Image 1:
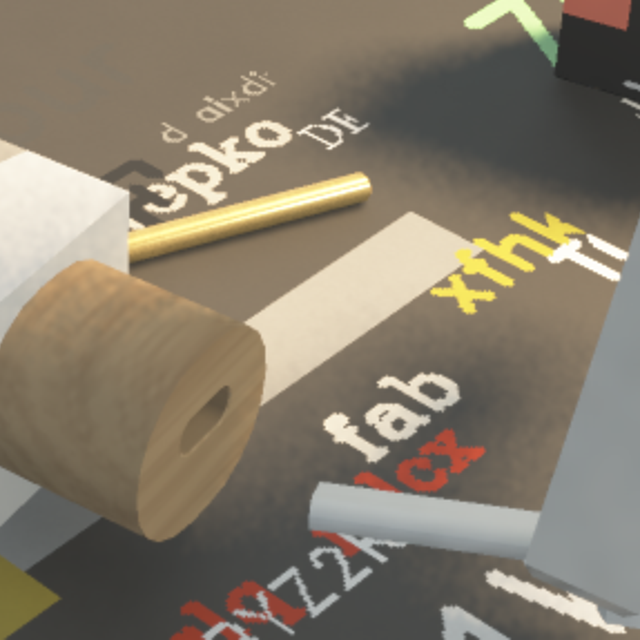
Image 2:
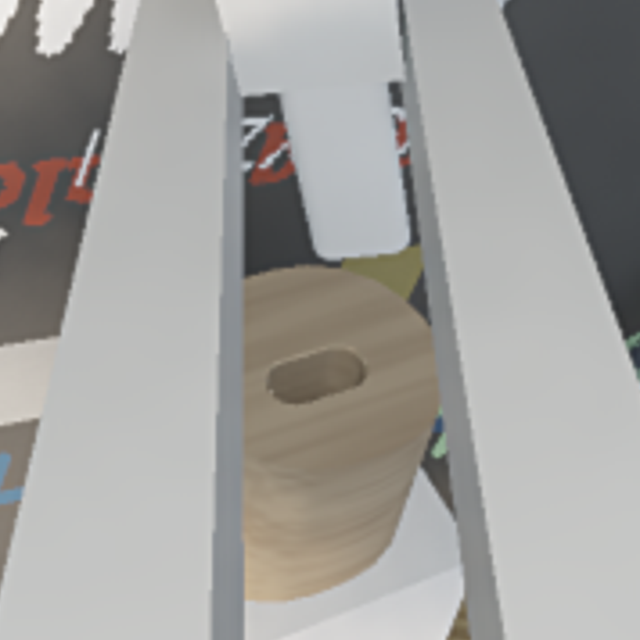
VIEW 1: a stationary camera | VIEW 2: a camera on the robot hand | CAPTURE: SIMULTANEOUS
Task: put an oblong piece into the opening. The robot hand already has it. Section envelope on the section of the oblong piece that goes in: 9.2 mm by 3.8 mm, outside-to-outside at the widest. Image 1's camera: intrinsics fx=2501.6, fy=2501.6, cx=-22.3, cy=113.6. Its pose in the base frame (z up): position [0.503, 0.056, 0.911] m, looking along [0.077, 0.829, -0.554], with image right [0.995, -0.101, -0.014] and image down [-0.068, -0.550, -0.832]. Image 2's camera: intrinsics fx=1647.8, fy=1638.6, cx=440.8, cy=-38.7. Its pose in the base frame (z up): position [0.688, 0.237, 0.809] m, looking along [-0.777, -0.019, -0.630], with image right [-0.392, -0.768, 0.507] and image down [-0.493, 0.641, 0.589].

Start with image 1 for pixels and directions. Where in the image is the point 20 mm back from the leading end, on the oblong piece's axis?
(499, 531)

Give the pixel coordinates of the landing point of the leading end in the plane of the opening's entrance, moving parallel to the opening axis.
(192, 449)

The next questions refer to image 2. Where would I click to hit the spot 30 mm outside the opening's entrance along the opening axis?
(380, 151)

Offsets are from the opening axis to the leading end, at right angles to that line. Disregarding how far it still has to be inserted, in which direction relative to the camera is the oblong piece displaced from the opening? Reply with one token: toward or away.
away

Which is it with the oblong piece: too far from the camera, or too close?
Too far from the camera, 3.4 mm.

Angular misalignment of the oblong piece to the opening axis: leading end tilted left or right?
right

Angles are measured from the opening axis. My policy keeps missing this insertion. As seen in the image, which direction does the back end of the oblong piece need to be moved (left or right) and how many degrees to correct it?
Right, 14 degrees

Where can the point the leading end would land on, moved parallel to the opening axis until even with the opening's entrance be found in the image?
(329, 349)

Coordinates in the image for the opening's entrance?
(317, 373)

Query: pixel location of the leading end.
(361, 238)

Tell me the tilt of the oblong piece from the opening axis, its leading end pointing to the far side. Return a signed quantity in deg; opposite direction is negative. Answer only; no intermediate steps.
+16

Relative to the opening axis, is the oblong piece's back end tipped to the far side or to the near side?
near side

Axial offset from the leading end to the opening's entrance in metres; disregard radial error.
0.0159 m

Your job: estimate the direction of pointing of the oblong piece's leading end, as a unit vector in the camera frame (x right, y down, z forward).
[0.07, 0.67, 0.74]

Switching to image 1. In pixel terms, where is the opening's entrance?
(205, 421)

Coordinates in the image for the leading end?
(314, 505)

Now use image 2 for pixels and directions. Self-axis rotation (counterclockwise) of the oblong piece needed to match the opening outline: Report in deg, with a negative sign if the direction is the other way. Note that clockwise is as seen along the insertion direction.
+26

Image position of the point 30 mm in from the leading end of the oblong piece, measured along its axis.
(324, 39)
